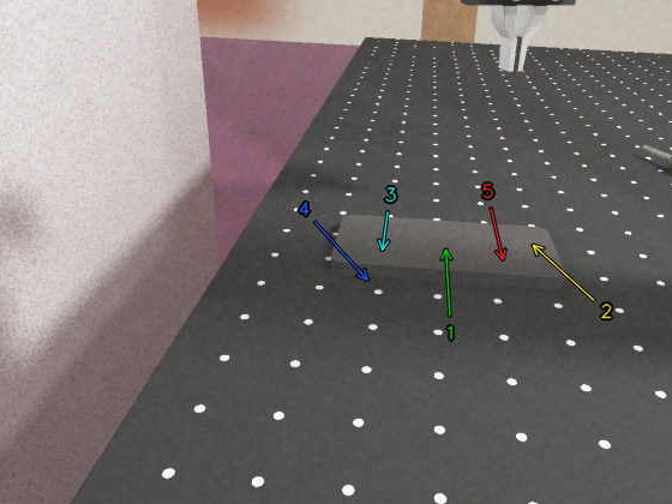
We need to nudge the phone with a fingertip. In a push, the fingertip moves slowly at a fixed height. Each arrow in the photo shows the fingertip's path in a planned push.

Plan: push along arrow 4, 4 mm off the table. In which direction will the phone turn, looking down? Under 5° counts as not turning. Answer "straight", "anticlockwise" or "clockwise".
anticlockwise
